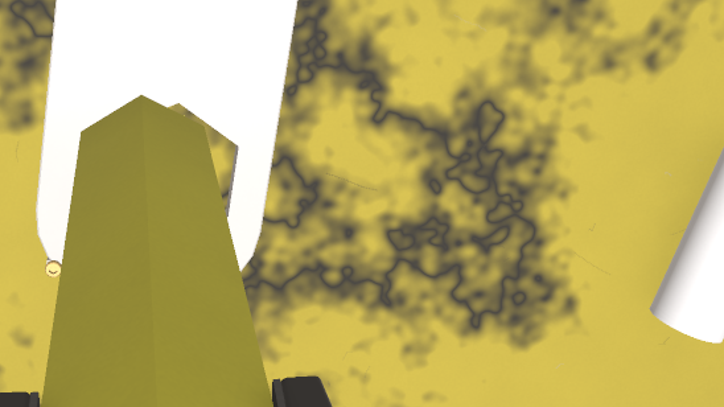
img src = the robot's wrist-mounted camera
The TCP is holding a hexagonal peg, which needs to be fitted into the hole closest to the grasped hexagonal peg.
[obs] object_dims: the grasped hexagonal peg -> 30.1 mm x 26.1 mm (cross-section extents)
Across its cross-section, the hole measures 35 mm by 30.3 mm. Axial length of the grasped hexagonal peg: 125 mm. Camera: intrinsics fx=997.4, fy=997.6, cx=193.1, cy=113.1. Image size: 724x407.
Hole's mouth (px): (169, 175)
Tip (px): (144, 162)
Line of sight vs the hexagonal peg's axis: 19.5°
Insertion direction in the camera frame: [-0.06, -0.27, 0.96]
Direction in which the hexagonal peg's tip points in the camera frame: [-0.06, -0.29, 0.96]
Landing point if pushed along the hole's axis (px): (143, 139)
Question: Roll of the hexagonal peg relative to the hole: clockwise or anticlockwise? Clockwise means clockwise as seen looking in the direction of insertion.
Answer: Anticlockwise
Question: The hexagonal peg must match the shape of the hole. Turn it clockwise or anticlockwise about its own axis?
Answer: Clockwise
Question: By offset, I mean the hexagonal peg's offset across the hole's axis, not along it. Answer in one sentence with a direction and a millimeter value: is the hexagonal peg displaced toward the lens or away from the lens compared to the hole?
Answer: It is displaced 9 mm toward the lens.
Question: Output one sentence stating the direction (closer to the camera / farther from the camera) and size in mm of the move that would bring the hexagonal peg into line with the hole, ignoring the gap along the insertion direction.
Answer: Move it 9 mm farther from the camera.
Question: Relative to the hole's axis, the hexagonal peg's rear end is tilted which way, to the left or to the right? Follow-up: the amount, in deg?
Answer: Right, 0.4°
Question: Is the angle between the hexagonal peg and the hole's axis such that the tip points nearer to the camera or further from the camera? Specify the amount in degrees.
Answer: Nearer, 1.1°
